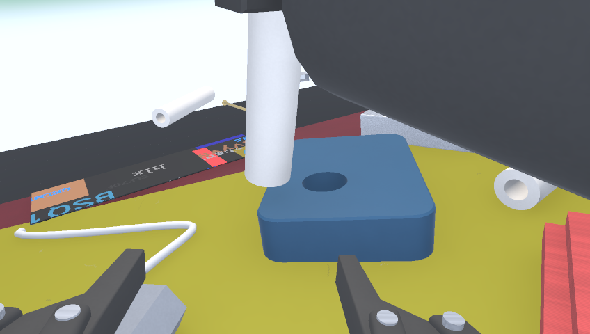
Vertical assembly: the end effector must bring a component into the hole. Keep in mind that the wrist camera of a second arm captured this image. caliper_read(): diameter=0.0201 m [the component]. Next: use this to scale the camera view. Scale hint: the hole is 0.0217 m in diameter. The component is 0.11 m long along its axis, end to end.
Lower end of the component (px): (267, 174)
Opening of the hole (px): (324, 181)
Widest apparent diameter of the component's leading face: 46 px
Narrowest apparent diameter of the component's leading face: 25 px
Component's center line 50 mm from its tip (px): (274, 60)
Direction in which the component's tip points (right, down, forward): [-0.09, 0.85, 0.52]
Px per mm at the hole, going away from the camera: 0.9
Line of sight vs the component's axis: 57°

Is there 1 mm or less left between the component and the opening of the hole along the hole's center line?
No
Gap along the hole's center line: 11.5 mm
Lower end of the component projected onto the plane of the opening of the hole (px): (271, 197)
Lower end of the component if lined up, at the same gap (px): (322, 159)

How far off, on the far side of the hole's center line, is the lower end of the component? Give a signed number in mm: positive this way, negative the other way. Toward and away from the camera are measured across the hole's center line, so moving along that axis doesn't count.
-10.4

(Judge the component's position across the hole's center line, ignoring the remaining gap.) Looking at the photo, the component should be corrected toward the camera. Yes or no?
No

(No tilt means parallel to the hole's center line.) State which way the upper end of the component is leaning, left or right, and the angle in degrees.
Right, 11 degrees

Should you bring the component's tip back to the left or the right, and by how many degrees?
The right, 11°

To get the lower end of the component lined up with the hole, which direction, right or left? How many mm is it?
Right, 25.5 mm

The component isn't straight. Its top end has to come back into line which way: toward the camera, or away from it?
away

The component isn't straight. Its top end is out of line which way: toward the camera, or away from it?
toward
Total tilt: 14°
